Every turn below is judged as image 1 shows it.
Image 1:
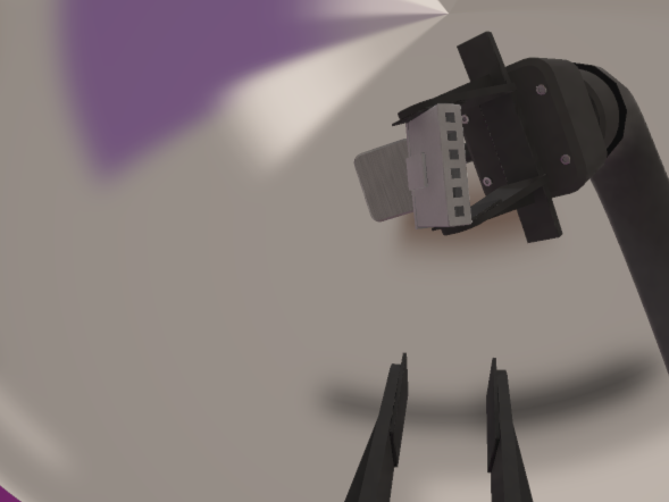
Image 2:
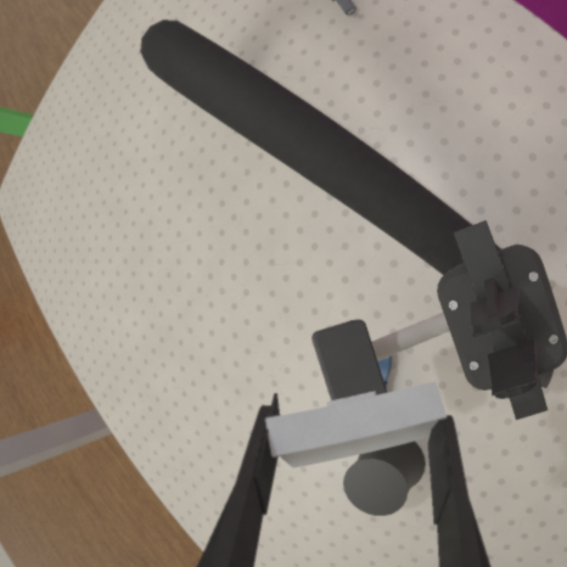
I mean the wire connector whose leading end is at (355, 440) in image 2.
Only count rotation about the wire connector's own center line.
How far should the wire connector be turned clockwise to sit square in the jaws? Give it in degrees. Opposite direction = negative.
-16
